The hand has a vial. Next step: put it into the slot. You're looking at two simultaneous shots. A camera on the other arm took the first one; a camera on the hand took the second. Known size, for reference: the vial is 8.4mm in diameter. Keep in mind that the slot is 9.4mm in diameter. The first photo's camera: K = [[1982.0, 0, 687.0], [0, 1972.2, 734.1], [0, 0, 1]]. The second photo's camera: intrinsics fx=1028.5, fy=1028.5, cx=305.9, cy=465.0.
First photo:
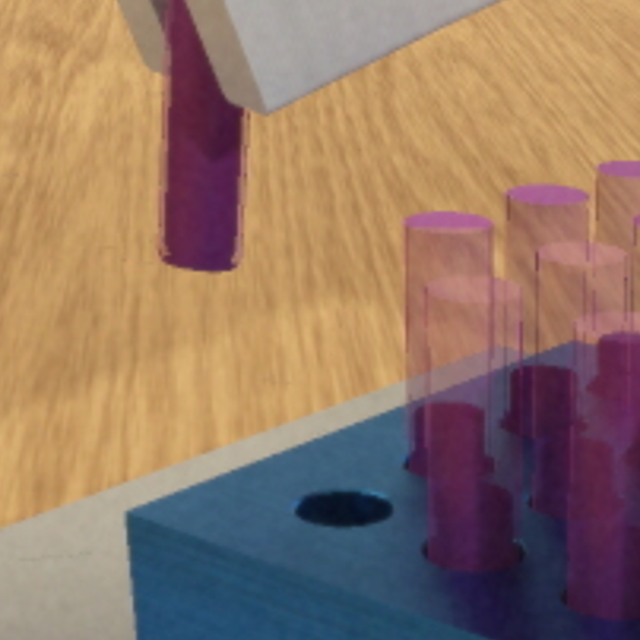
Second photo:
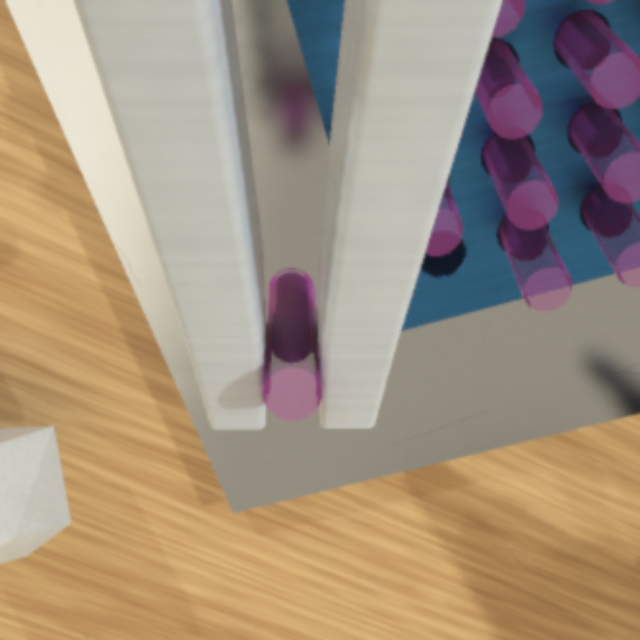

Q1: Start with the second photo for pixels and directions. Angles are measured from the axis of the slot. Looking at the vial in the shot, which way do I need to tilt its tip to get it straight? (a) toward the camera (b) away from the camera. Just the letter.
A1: a
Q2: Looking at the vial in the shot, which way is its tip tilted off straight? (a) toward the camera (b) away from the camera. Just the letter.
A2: b
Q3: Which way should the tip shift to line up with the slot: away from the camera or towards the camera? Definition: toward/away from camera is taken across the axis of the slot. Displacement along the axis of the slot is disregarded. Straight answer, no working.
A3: Away
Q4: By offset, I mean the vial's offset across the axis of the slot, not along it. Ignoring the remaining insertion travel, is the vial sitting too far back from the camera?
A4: No.
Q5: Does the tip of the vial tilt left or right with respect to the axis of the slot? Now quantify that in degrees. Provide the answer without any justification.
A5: Left, 2°
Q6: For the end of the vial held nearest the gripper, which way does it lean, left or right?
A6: right
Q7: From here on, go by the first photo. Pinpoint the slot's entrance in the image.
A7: (344, 507)
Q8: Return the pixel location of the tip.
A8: (199, 262)
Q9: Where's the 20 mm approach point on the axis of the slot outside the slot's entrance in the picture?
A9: (337, 304)
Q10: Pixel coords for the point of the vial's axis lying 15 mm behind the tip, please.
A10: (206, 112)
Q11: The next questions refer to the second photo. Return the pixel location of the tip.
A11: (291, 288)
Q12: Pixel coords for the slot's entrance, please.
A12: (441, 254)
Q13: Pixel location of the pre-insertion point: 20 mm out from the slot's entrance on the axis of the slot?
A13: (454, 301)
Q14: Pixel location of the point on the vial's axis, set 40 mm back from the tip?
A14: (292, 380)
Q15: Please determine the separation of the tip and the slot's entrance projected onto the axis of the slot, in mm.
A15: 16.7 mm
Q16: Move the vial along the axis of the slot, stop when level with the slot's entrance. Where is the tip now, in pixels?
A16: (291, 249)
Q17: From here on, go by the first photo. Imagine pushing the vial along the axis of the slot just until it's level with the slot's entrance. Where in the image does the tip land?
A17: (209, 417)
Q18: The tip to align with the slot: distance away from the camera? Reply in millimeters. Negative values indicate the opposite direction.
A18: -26.2
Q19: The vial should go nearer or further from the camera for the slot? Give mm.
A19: Nearer, 26.2 mm.
